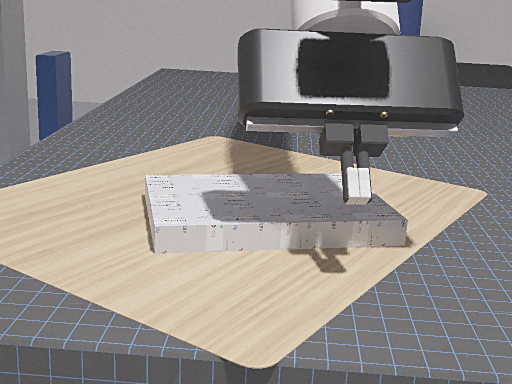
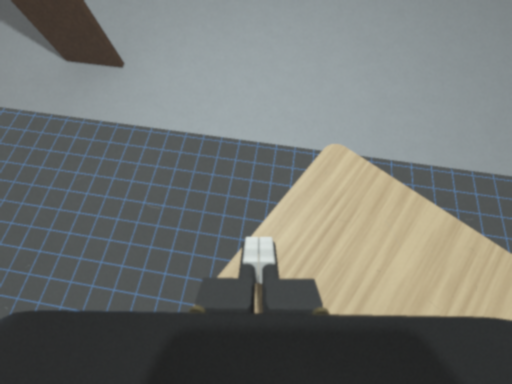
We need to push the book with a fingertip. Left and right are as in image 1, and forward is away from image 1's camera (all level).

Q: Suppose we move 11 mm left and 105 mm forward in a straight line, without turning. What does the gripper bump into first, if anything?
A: Nothing
